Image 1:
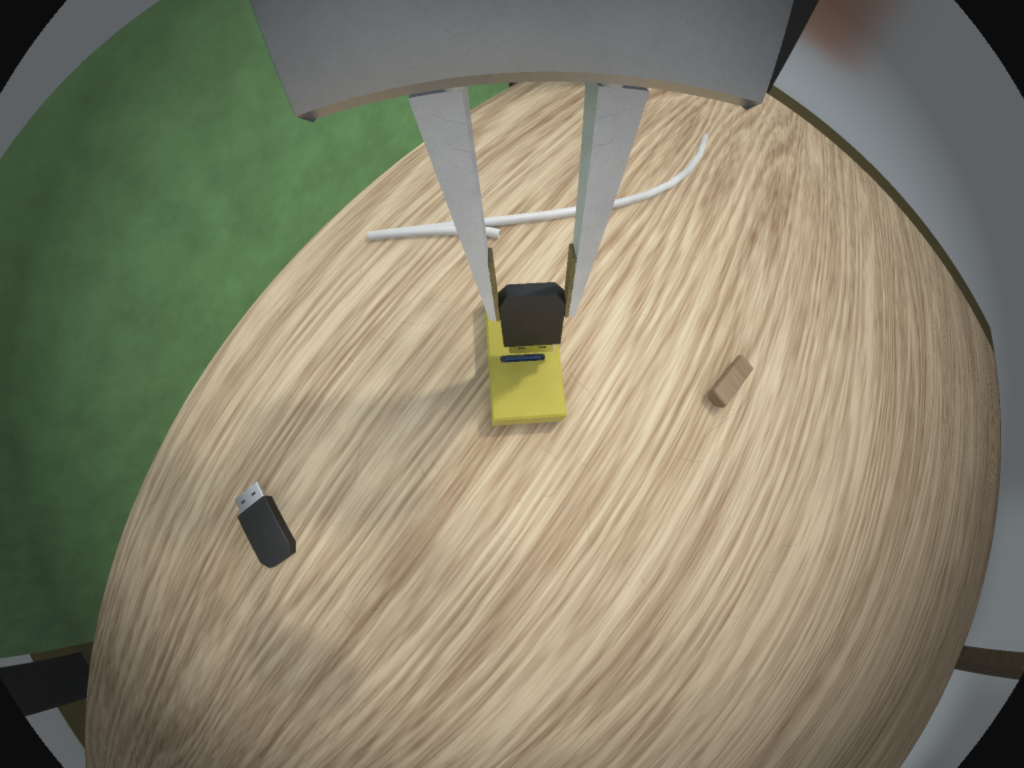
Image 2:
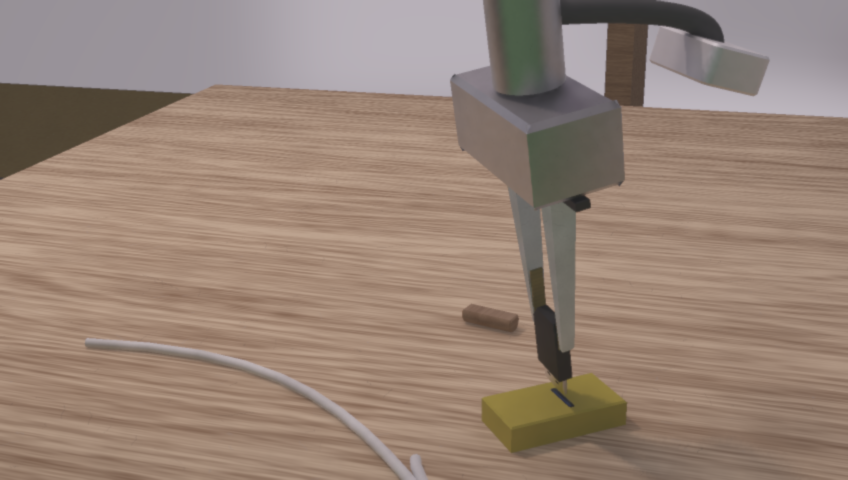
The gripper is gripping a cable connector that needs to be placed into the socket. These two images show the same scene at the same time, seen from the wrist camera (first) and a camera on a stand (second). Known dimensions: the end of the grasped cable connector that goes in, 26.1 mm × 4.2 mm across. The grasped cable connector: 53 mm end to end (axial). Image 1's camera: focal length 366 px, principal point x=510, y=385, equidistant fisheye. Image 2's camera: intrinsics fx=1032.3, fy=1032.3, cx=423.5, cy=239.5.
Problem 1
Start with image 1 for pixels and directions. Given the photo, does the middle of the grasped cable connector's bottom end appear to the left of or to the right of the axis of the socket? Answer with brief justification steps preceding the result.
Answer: Lower end at x=531, y=349, socket at x=522, y=357
Gap along the axis ≈ 7.9 mm
Pushed straight in, it lands at x=530, y=354
Its miss has a component of 7.0 px to the right
Scale that way ≈ 1.71 px/mm
Offset = 7.0 / 1.71 = 4.1 mm
Final answer: Right
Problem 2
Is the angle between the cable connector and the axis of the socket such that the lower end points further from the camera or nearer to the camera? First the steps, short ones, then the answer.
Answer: Lower end at x=531, y=349
50 mm back along its center line: x=531, y=293
If it were straight, that would be at x=541, y=308
The difference has a component of 13.0 px further from the camera
At about 1.93 px/mm, that's 13.0 / 1.93 = 6.7 mm
Its tail end leans asin(6.7 / 50) = 8° that way, so its lower end points nearer to the camera
Final answer: Nearer
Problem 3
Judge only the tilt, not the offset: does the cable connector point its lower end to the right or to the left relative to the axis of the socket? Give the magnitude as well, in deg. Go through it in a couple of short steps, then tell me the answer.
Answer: Lower end at x=531, y=349
50 mm back along its center line: x=531, y=293
If it were straight, that would be at x=541, y=308
The difference has a component of 12.5 px to the left
At about 2.25 px/mm, that's 12.5 / 2.25 = 5.6 mm
Its tail end leans asin(5.6 / 50) = 6° that way, so its lower end points to the right
Final answer: Right, 6 degrees
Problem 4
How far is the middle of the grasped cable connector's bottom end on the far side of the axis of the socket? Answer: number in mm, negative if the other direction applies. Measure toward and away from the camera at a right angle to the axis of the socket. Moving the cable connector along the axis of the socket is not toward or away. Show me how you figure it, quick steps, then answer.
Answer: Image 1: lower end at x=531, y=349, socket at x=522, y=357
Image 2: lower end at x=556, y=383, socket at x=562, y=397
Let g be the gap along the axis, d the offset away from image 1's camera, and s the offset to the right in image 1
s ≈ 4.1 mm
In image 1 it looks 5.5 mm out along the axis: 0.35 g + 0.94 d - 0.03 s = 5.5
In image 2 it looks 8.5 mm out along the axis: 0.87 g - 0.12 d + 0.48 s = 8.5
Solving: g = 7.9 mm, d = 3.0 mm
Final answer: 3.0
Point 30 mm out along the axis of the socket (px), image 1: x=526, y=337
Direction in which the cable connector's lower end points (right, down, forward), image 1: [0.05, 0.42, 0.91]
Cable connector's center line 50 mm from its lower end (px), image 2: x=550, y=318
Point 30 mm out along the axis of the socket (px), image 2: x=563, y=355
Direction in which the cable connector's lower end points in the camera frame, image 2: [0.14, 0.87, 0.47]
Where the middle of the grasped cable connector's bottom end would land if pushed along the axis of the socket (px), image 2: x=556, y=394
